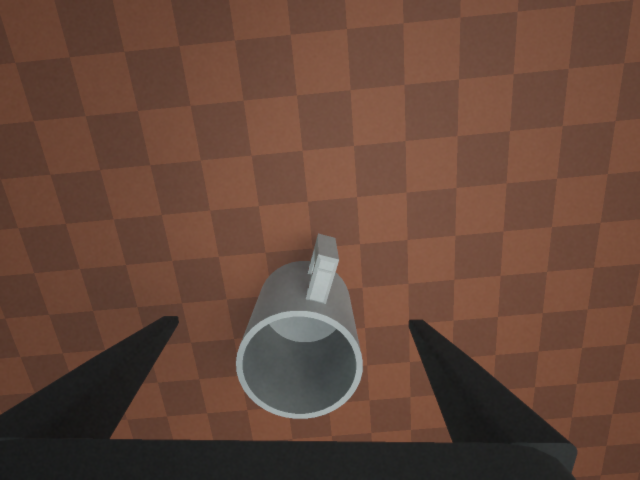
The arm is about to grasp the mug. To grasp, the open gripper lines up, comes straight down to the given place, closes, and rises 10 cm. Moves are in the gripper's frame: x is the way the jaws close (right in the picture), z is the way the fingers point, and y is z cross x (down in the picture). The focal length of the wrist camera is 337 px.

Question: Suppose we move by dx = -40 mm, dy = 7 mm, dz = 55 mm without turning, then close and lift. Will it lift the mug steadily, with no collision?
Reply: No.

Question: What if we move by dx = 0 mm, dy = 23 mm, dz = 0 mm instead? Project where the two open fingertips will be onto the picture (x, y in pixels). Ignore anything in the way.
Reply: (183, 361) and (404, 364)

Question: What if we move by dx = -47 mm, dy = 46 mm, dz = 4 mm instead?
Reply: (99, 393) and (309, 396)
